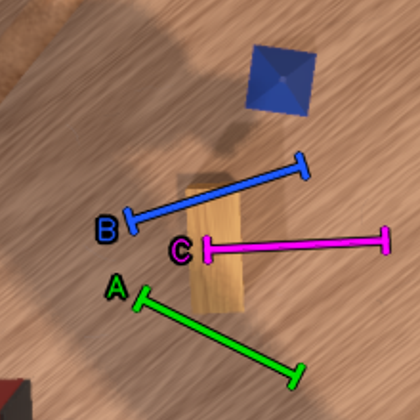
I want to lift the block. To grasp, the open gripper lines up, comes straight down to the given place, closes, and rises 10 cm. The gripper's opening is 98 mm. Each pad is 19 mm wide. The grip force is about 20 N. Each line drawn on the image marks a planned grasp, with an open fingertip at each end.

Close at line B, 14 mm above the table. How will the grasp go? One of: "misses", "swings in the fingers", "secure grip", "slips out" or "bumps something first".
secure grip
